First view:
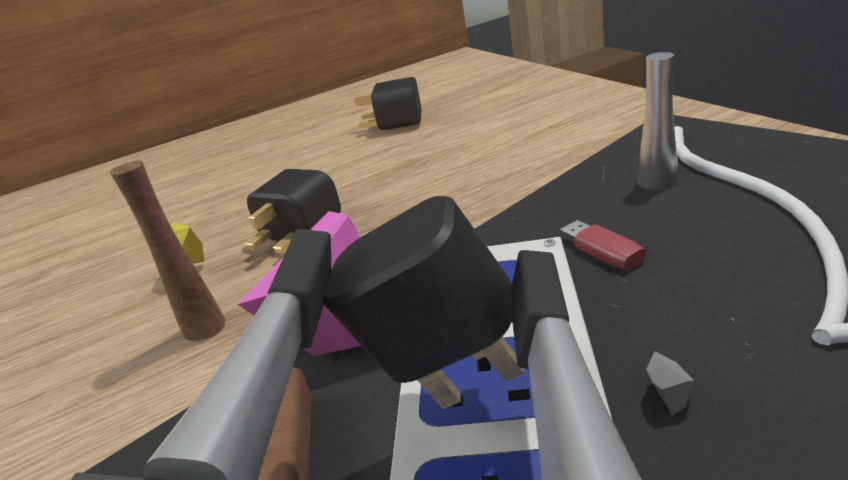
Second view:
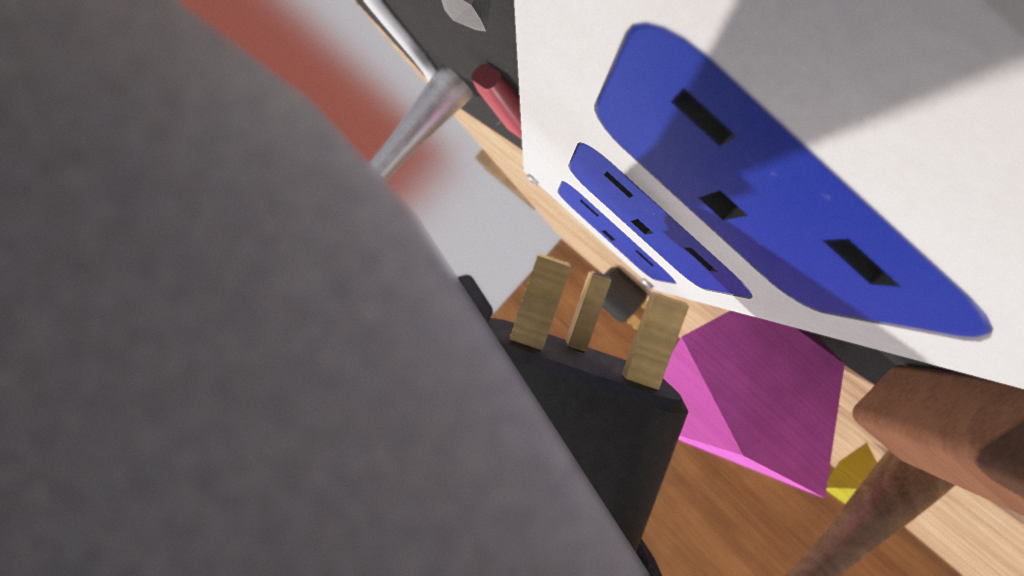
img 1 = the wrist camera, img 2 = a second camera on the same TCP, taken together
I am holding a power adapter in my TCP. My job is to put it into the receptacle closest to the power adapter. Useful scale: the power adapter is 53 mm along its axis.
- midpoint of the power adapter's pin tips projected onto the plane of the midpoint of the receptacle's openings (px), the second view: (657, 218)
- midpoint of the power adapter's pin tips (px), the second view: (605, 275)
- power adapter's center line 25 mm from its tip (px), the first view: (438, 312)
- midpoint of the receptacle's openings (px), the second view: (648, 225)
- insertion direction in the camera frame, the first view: [0.18, 0.84, 0.51]
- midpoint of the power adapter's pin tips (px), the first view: (482, 366)
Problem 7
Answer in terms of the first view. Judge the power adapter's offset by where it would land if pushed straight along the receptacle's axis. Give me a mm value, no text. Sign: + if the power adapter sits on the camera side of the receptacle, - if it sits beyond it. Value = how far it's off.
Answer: 10.4
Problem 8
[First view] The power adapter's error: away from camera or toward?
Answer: Toward the camera.
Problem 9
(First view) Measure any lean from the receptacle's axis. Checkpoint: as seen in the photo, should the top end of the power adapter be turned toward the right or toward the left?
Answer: right
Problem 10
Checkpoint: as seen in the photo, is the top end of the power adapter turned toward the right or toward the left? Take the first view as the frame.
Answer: left
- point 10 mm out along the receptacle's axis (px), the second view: (617, 259)
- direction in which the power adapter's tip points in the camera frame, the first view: [0.56, 0.73, 0.40]
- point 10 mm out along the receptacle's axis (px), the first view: (480, 355)
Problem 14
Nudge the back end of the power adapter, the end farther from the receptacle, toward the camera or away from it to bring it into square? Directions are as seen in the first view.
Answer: Toward the camera
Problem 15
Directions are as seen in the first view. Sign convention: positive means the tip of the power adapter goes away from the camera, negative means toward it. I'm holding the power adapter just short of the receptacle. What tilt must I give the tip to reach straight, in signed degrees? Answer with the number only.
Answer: 3.2
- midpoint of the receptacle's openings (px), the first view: (484, 377)
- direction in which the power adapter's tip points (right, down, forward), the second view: [0.32, -0.94, -0.08]
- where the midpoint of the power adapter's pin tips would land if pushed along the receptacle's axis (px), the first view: (488, 399)
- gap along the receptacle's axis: 15.0 mm
